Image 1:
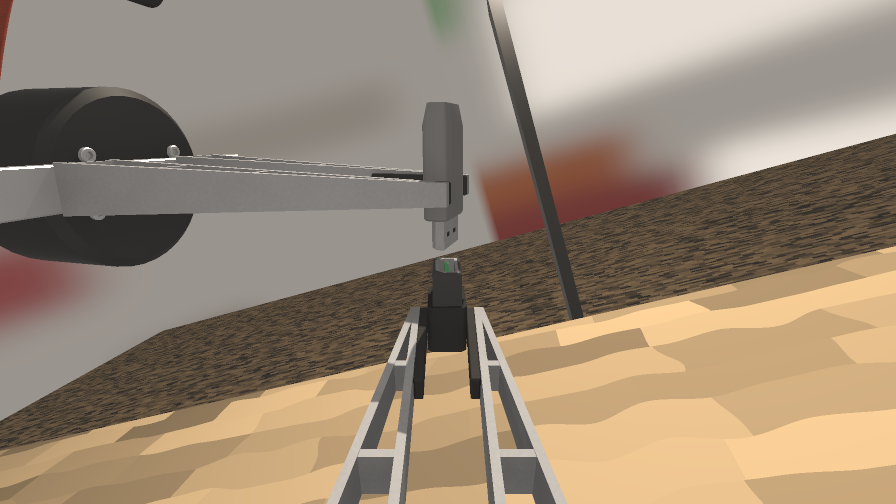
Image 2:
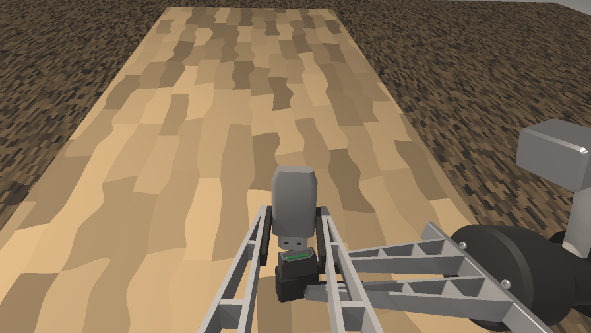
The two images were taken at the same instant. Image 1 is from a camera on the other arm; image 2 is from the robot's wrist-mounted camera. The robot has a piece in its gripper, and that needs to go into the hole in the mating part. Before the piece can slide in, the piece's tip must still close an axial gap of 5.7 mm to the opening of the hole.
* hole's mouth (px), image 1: (446, 264)
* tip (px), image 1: (444, 244)
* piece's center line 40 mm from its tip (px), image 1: (443, 110)
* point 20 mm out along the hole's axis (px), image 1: (446, 200)
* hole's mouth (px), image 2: (297, 254)
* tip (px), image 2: (292, 247)
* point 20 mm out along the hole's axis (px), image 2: (298, 221)
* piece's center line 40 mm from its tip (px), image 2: (294, 173)
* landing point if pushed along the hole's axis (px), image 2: (292, 256)
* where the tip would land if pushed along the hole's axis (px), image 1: (444, 262)
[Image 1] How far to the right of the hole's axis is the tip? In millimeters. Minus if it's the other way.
-0.6
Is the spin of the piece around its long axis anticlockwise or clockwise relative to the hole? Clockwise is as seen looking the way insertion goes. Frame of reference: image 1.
clockwise
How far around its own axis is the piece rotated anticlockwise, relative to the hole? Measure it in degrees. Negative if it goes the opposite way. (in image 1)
-19
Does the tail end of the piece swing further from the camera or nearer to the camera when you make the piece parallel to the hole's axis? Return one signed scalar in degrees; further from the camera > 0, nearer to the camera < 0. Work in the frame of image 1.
0
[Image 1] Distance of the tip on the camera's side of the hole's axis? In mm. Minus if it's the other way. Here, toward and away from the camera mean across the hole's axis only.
-2.7
